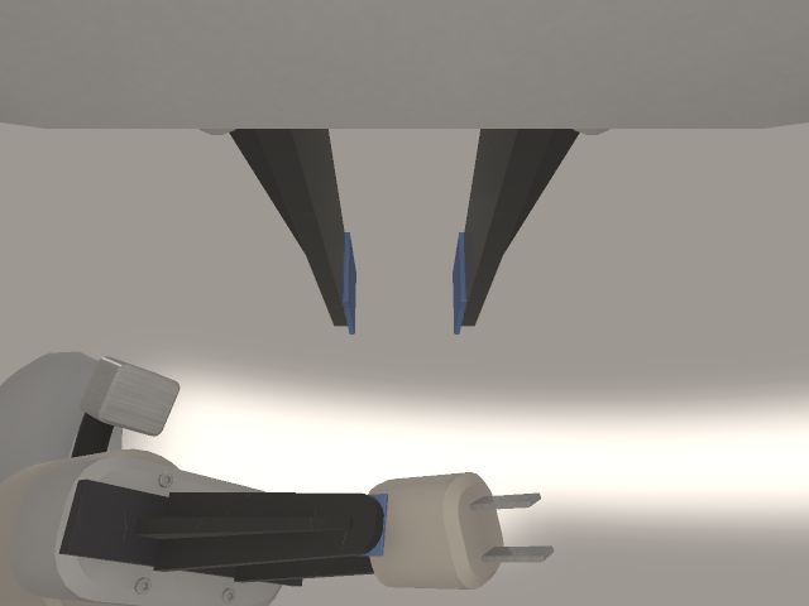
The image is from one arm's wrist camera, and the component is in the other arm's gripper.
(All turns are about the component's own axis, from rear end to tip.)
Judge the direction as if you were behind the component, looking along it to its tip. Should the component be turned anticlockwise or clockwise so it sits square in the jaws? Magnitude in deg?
anticlockwise, 28°

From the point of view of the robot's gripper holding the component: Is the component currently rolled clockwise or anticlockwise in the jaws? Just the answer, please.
clockwise

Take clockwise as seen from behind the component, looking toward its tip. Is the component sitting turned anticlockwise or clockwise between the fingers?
clockwise

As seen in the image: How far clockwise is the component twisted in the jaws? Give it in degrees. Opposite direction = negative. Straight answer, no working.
-28
